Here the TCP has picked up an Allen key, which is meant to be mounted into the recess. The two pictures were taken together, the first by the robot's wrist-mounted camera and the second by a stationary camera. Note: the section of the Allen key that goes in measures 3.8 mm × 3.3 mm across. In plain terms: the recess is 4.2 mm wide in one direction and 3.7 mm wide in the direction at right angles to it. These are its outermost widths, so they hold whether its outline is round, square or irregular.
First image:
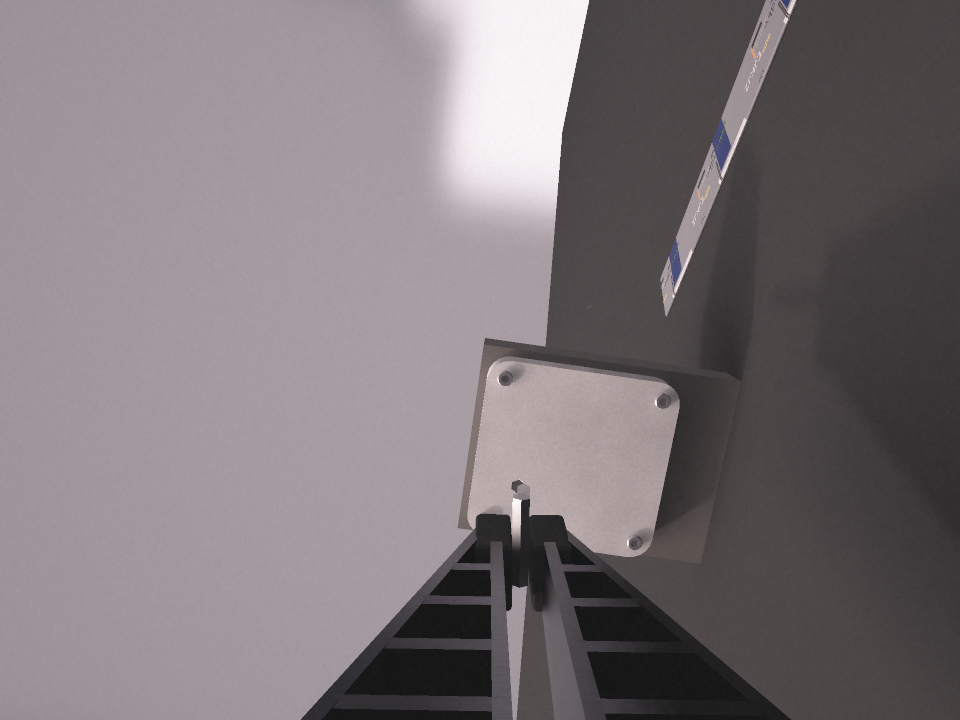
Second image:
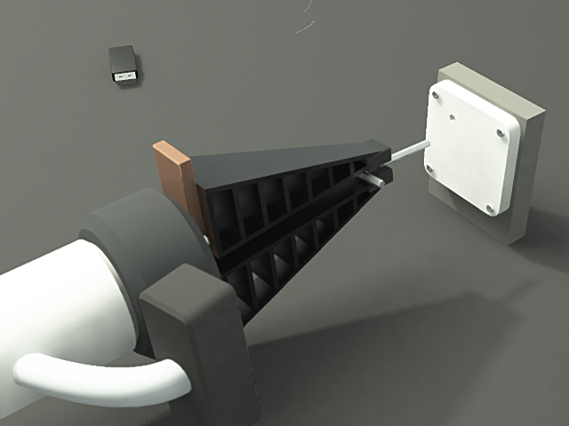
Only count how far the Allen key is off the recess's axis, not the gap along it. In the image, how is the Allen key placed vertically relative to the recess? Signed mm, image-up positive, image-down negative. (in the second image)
-6.1 mm
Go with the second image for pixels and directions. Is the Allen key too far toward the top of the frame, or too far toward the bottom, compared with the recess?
Too far toward the bottom
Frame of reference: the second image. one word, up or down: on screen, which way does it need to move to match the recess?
up
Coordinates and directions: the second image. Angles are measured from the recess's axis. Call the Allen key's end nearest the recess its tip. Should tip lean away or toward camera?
toward
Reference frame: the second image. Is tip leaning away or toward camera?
away
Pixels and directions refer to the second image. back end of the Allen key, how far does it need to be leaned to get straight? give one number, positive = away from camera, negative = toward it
+3°
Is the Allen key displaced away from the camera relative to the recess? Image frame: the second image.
No
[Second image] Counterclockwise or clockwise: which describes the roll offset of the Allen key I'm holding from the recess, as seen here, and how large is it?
Counterclockwise, 7°.
